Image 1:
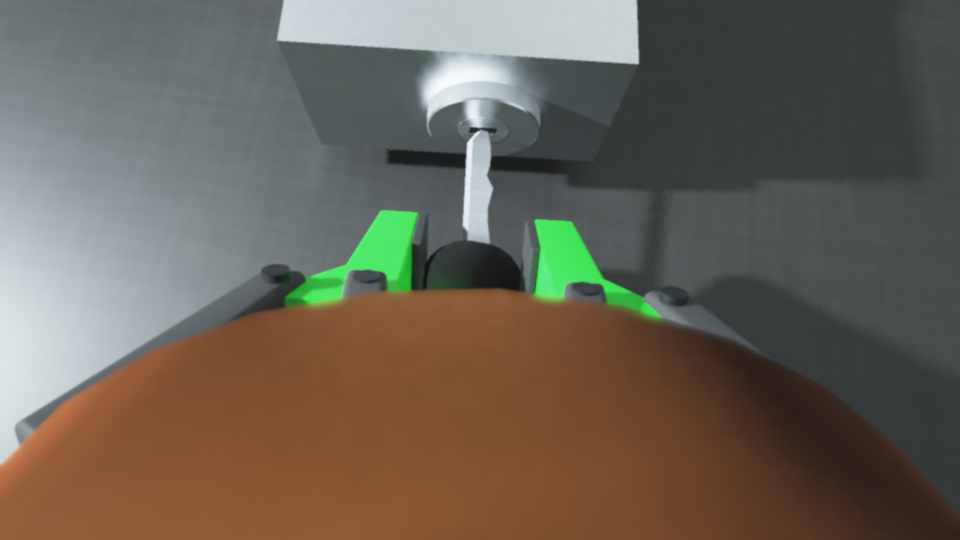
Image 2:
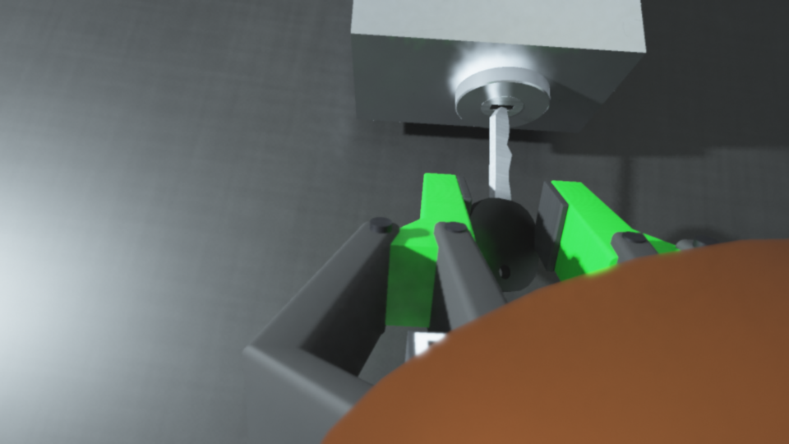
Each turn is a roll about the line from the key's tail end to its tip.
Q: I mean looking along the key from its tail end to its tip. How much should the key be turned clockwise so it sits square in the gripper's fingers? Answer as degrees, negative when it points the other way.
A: -28
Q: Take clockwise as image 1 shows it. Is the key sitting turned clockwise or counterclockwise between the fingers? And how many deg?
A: 28° clockwise
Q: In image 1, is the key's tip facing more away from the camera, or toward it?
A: Away
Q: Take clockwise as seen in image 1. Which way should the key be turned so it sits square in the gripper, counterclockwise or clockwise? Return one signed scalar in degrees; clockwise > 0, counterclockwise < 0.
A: -28
